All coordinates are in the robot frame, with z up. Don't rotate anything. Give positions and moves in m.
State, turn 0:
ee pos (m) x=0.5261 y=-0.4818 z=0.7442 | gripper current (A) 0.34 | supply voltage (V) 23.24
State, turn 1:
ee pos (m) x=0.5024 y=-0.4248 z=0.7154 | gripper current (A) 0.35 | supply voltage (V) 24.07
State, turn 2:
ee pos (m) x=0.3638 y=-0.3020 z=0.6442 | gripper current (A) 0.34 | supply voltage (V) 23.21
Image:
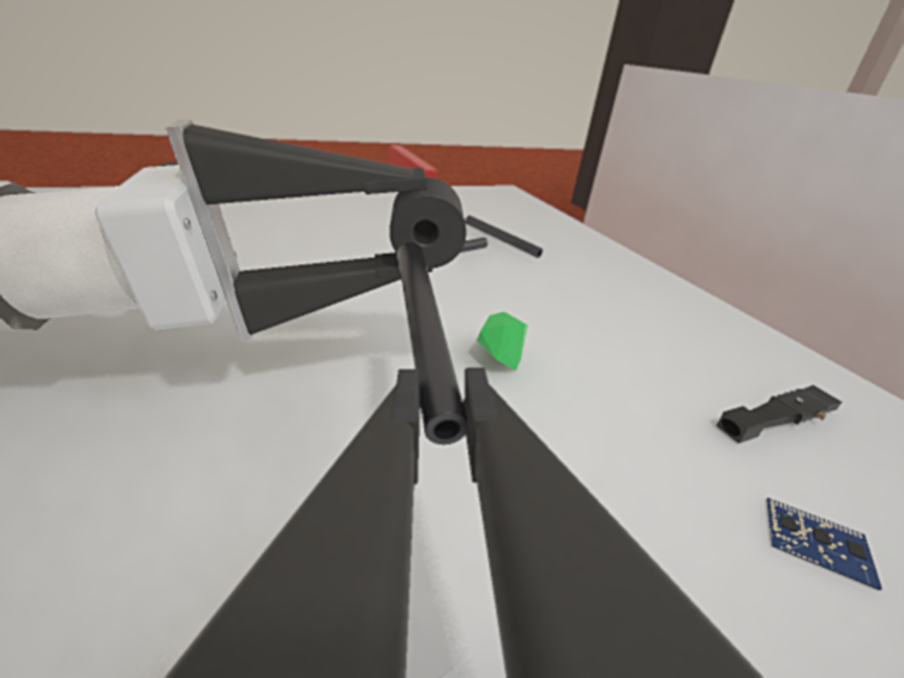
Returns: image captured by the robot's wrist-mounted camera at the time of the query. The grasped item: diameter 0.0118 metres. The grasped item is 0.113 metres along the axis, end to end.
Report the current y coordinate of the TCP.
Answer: -0.3020 m

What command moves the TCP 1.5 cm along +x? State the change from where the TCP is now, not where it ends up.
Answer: x=0.0150 y=0.0000 z=0.0000

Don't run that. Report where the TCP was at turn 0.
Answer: x=0.5261 y=-0.4818 z=0.7442
